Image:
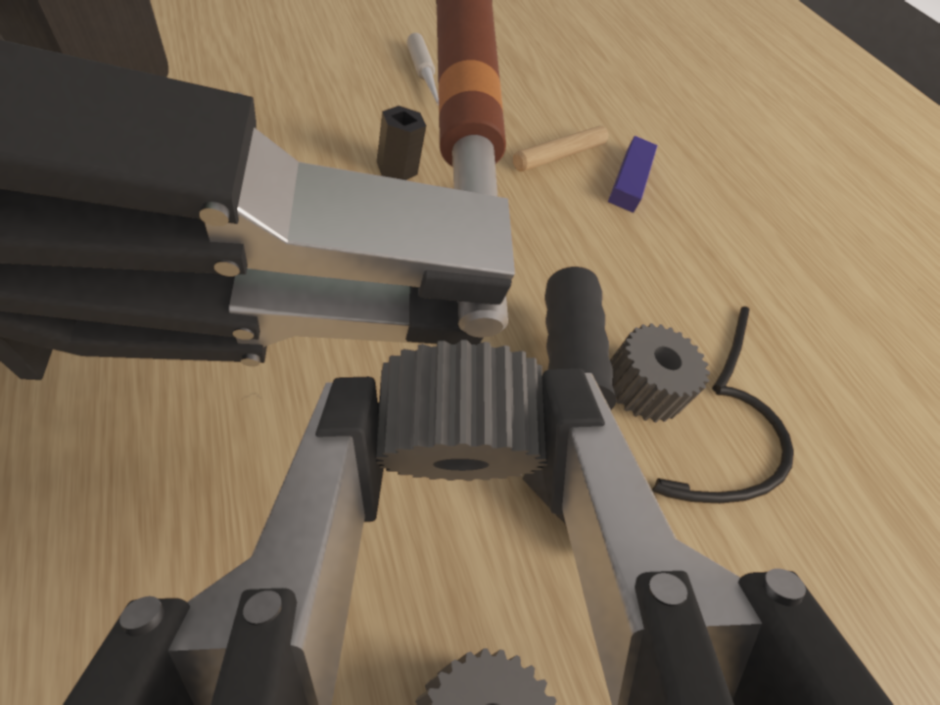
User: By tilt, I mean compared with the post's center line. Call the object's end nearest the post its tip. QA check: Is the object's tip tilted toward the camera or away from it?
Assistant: The tip is tilted 4° toward the camera.
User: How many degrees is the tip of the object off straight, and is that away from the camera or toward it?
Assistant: 4°, toward the camera
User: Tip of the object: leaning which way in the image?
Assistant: Right
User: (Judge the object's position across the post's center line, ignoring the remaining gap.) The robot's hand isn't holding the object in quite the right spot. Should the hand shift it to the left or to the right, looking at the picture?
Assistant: It should shift it to the right.
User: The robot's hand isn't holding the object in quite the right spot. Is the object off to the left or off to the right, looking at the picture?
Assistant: It's off to the left.
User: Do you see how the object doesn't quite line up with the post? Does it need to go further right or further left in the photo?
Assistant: It needs to go further right.
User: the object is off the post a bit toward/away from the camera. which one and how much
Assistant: away, 2.3 mm
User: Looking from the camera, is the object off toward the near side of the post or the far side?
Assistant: Far side
